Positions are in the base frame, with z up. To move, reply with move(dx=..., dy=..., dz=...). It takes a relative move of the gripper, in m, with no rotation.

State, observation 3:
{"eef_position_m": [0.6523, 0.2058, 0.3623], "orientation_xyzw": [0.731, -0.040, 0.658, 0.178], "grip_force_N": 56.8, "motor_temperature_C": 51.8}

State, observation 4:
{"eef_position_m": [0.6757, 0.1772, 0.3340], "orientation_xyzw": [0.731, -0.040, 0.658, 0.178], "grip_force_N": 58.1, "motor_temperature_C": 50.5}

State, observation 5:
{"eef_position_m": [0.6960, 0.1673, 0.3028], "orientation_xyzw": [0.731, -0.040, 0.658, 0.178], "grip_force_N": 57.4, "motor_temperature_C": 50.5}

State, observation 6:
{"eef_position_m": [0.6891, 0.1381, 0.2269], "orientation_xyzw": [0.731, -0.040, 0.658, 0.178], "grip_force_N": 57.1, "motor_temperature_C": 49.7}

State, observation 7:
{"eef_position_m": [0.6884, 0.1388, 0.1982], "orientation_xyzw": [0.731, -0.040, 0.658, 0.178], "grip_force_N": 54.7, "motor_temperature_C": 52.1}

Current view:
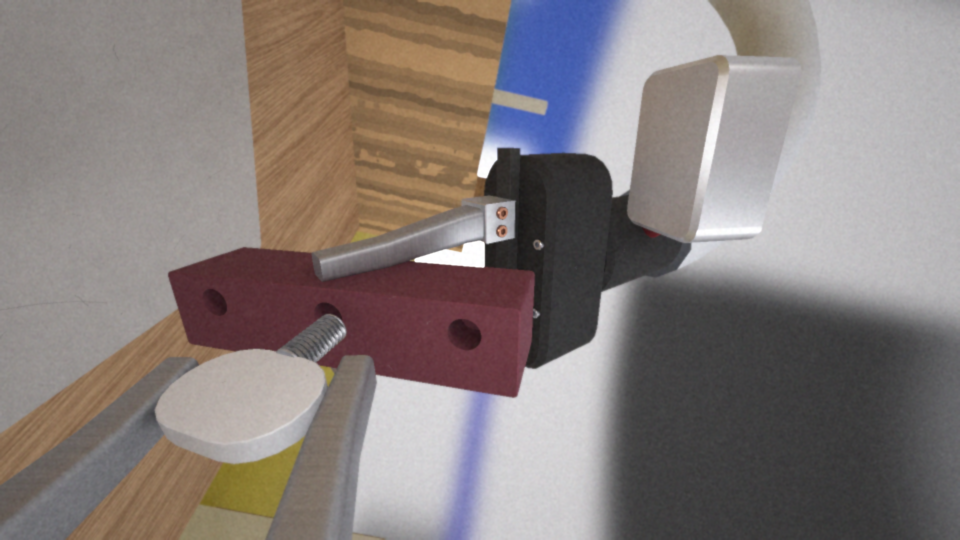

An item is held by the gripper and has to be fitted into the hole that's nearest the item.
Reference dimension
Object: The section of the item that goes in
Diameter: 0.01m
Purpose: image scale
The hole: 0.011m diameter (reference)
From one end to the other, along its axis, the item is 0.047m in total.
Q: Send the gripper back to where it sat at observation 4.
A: move(dx=-0.0127, dy=0.0384, dz=0.1358)
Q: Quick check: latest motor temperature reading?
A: 52.1 C
